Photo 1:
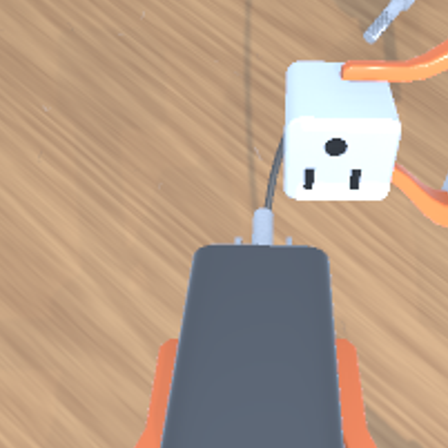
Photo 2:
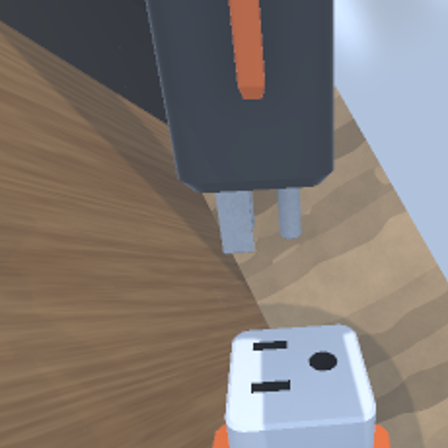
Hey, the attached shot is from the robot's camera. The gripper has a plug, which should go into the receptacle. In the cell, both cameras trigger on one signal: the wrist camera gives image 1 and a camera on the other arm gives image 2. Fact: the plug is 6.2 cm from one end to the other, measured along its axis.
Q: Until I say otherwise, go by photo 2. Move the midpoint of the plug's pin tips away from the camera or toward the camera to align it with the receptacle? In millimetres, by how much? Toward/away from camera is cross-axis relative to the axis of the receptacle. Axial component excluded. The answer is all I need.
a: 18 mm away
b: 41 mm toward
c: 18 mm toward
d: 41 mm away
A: c

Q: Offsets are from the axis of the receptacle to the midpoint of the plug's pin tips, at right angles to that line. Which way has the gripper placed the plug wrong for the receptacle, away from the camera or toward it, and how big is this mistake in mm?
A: Away from the camera, 18 mm.

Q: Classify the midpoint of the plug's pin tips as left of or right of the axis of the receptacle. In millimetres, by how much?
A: Left, 5 mm

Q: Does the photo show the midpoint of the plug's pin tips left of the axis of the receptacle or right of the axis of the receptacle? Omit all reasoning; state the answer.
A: Left

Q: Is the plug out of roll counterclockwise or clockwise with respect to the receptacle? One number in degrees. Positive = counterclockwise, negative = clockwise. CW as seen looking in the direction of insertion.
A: 1
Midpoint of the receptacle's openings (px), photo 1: (333, 164)
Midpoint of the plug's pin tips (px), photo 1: (263, 230)
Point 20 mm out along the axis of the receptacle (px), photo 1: (339, 216)
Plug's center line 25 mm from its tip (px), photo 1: (260, 315)
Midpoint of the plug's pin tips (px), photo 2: (264, 237)
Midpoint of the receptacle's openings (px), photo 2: (295, 363)
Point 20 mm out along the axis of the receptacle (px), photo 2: (291, 280)
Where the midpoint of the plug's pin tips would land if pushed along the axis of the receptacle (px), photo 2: (269, 314)
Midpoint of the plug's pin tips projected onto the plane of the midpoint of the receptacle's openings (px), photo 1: (266, 177)
